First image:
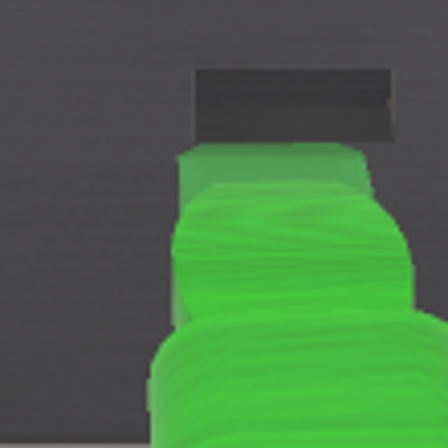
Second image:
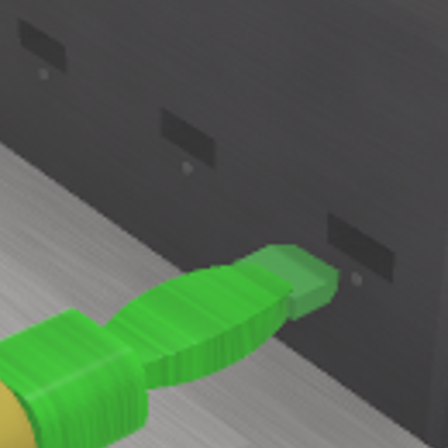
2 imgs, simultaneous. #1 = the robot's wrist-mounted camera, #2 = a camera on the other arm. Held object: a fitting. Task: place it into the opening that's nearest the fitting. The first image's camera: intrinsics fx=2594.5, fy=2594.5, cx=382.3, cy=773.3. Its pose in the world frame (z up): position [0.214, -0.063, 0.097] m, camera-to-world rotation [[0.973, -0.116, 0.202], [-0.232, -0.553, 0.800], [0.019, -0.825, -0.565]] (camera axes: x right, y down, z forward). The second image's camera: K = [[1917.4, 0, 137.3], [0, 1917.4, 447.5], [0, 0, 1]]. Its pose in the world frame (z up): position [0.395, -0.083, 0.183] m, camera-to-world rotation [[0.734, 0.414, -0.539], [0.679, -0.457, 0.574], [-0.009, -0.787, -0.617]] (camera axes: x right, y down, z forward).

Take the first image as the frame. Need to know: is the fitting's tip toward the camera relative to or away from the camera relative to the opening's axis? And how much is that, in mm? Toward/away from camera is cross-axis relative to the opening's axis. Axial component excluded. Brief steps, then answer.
The first image: tip at x=268, y=162, opening at x=294, y=106
The second image: tip at x=315, y=265, opening at x=359, y=247
Let g be the gap along the axis, d the offset away from the first image's camera, and s the offset to the right in the first image
s ≈ -2.1 mm
In the first image it looks 3.8 mm out along the axis: 0.34 g + 0.94 d + 0.01 s = 3.8
In the second image it looks 7.1 mm out along the axis: 0.81 g + 0.37 d - 0.46 s = 7.1
Solving: g = 6.8 mm, d = 1.6 mm
Answer: Away, 1.6 mm

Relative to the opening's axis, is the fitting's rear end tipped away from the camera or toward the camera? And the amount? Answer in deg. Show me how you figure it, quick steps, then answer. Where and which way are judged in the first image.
Tip at x=268, y=162
30 mm back along its center line: x=298, y=344
If it were straight, that would be at x=273, y=341
The difference has a component of 3.8 px away from the camera
At about 14.8 px/mm, that's 3.8 / 14.8 = 0.3 mm
Its rear end leans asin(0.3 / 30) = 1° that way, so its tip points toward the camera
Answer: Away, 1°

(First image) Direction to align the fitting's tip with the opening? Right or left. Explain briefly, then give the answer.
Tip at x=268, y=162, opening at x=294, y=106
Gap along the axis ≈ 6.9 mm
Pushed straight in, it lands at x=267, y=128
Its miss has a component of 28.6 px left
Scale that way ≈ 13.59 px/mm
Offset = 28.6 / 13.59 = 2.1 mm
Answer: Right

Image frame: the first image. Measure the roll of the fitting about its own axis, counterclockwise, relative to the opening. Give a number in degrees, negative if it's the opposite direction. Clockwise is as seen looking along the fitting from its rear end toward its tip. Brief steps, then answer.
Across its tip, its midline runs from x=199, y=163 to x=336, y=161
Matched to the opening, that would run from x=199, y=163 to x=336, y=161
So it's rolled about 0°
Answer: 0

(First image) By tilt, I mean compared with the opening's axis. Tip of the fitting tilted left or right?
Left
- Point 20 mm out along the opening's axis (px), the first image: x=300, y=211
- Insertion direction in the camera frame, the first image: [-0.05, -0.56, 0.82]
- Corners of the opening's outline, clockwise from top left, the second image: x=328, y=210, x=394, y=252, x=392, y=284, x=326, y=241
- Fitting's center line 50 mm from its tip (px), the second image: x=50, y=395
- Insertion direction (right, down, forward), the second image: [0.80, -0.37, 0.46]
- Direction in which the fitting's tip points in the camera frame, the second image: [0.77, -0.40, 0.49]
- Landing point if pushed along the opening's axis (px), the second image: x=350, y=250

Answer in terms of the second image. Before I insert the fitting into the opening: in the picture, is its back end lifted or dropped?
Dropped
